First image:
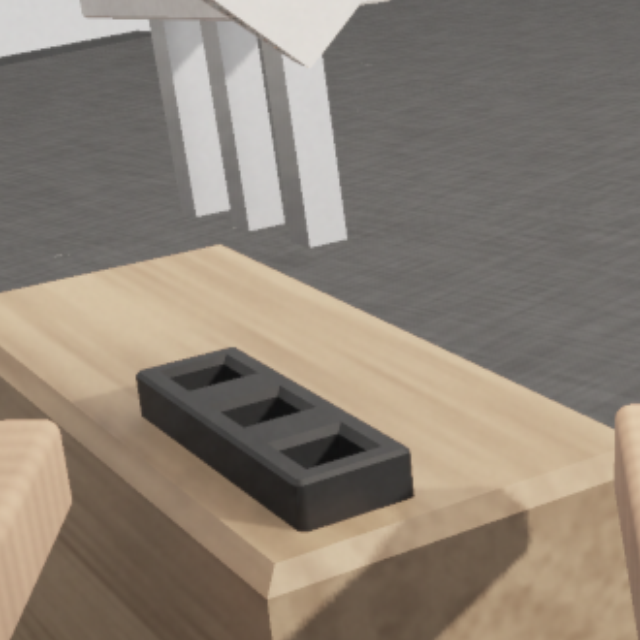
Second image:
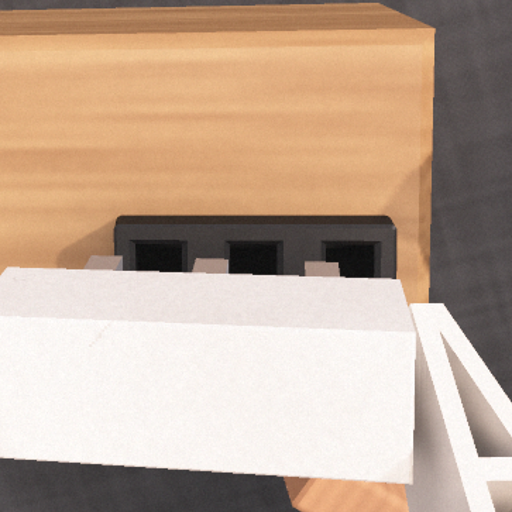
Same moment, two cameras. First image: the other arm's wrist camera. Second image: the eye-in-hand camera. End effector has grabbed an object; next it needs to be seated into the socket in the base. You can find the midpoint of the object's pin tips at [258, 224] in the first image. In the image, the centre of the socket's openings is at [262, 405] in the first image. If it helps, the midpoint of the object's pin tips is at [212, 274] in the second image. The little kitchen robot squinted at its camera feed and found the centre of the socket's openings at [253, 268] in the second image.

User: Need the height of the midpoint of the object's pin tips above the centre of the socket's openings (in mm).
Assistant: 15.3 mm
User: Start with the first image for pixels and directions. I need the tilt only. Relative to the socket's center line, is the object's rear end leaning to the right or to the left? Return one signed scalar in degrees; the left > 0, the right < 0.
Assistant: 2
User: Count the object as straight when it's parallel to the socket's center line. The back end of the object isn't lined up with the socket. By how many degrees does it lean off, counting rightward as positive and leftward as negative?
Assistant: -2°
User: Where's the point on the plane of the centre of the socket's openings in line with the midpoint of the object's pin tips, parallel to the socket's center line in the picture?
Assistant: [277, 379]
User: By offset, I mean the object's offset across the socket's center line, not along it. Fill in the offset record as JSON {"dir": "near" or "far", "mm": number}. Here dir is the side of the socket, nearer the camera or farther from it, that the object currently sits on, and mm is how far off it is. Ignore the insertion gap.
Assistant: {"dir": "far", "mm": 6.5}
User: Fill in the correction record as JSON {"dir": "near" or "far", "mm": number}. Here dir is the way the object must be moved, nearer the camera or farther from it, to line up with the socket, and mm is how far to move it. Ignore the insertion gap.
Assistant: {"dir": "near", "mm": 6.5}
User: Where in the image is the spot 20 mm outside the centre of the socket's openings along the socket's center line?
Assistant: [236, 193]
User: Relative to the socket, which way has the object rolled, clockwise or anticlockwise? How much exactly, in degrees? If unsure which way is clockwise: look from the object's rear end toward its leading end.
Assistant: 0 deg
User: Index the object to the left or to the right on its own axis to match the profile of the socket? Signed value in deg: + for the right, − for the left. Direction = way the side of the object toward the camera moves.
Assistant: 0
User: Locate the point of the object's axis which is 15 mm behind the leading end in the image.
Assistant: [232, 59]
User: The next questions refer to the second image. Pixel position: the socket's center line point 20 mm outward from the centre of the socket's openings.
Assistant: [261, 325]
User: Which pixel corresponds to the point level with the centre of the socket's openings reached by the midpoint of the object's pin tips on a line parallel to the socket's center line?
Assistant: [211, 236]
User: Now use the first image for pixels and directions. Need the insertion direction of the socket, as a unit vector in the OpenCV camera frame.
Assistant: [0.06, 0.91, 0.41]
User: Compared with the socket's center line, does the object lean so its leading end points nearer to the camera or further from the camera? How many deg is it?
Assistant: nearer, 4 deg
